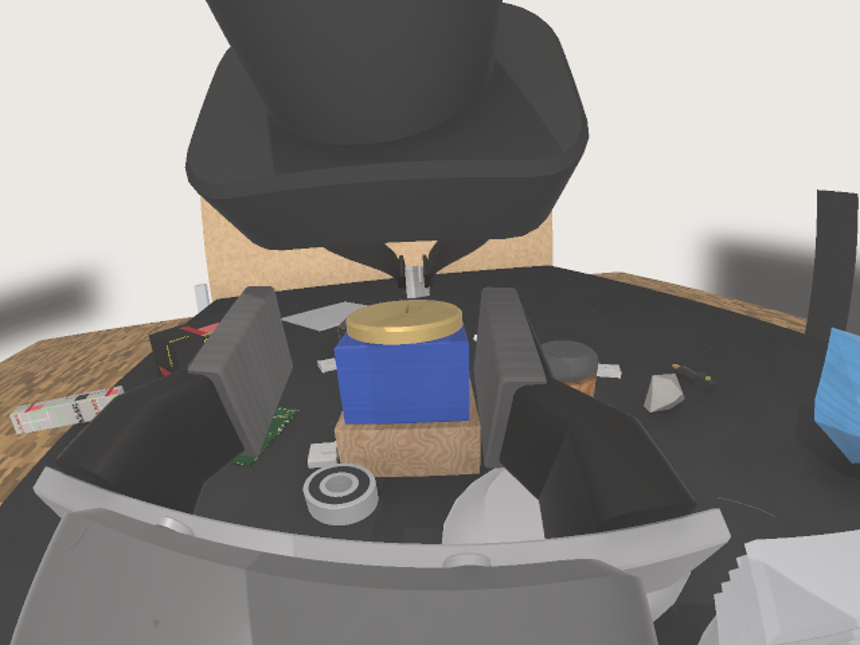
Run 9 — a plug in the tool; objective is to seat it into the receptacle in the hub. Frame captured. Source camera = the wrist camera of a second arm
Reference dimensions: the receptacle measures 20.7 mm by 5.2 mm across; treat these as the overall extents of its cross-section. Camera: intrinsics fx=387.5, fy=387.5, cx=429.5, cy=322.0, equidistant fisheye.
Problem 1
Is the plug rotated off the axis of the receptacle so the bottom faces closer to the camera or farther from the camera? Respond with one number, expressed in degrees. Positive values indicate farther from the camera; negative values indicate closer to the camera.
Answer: -9.3
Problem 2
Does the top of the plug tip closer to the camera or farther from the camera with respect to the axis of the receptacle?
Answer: Farther
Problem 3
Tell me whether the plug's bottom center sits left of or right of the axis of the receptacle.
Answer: Right
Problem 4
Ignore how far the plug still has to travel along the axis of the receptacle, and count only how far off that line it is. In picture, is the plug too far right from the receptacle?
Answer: Yes
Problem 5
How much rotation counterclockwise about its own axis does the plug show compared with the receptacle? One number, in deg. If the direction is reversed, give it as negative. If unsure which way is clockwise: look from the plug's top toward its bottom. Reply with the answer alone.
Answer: -22.7
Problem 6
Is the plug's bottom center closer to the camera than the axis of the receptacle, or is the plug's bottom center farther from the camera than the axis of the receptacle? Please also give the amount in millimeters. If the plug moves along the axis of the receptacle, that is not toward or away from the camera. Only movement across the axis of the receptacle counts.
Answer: Can't tell exactly from this view: probably between 15.0 mm closer and 0.0 mm. I'd look again from closer, or from another side.
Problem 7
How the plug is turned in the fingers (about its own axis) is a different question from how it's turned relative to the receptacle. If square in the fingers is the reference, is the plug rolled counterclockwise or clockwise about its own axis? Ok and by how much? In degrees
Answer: 22.9° clockwise
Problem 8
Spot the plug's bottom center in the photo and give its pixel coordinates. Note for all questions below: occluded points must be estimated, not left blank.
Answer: (418, 297)
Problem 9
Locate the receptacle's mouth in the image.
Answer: (410, 308)
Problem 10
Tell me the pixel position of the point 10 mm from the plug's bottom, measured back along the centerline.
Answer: (417, 279)
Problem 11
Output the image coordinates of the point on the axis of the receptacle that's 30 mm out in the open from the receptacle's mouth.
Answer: (407, 257)
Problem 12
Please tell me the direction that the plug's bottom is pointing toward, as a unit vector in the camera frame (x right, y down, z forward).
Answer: [0.08, 0.99, 0.11]
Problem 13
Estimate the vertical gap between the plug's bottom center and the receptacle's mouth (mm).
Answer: 7.2
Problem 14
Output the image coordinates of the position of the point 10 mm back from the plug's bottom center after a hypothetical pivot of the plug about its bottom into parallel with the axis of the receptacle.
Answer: (417, 279)
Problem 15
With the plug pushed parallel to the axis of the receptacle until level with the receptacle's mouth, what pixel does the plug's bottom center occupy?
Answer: (419, 309)
